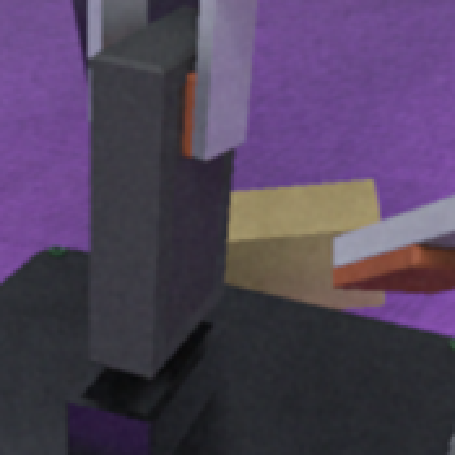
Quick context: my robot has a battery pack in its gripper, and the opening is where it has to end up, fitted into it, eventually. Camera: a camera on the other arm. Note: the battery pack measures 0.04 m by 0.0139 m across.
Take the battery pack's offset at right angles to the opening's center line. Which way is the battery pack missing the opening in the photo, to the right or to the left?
It's missing it to the right.
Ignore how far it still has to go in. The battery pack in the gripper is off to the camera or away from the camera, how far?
Away from the camera, 3.3 mm.
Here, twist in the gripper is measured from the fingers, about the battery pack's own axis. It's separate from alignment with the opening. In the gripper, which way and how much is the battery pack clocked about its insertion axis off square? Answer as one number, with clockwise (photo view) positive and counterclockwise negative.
-13°
